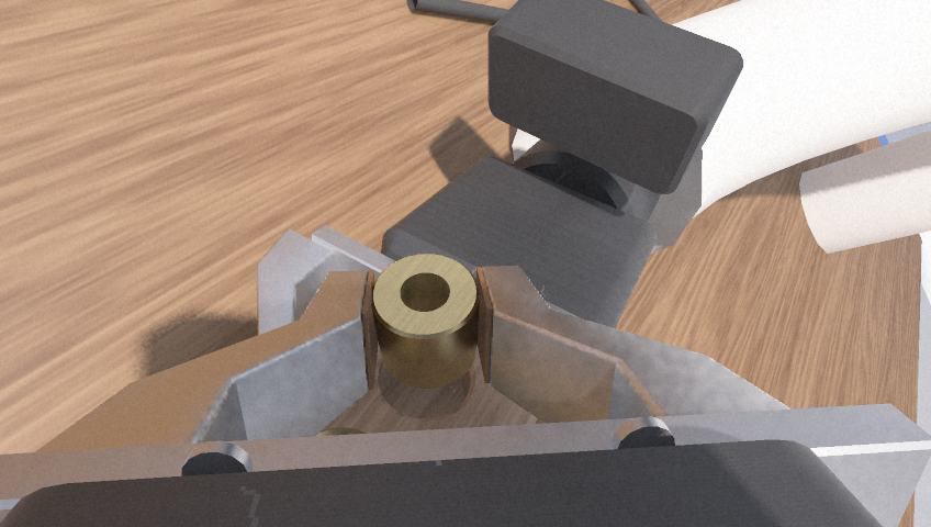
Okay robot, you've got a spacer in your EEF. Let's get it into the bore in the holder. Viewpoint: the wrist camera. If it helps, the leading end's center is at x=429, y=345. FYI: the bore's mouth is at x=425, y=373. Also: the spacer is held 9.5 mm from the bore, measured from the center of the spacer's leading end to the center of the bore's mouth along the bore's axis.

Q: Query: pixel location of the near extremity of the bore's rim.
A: x=420, y=416
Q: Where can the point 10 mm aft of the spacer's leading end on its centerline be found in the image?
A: x=426, y=311
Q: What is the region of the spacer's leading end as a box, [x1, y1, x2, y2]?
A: [380, 307, 476, 388]
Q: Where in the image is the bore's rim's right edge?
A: x=471, y=378
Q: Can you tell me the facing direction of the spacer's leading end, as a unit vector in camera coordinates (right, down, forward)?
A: [-0.01, 0.66, 0.75]
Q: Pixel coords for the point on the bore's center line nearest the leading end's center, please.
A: x=428, y=344
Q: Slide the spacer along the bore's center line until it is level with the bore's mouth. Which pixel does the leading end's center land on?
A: x=425, y=374
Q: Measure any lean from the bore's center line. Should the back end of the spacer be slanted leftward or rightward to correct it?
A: It should be slanted rightward.
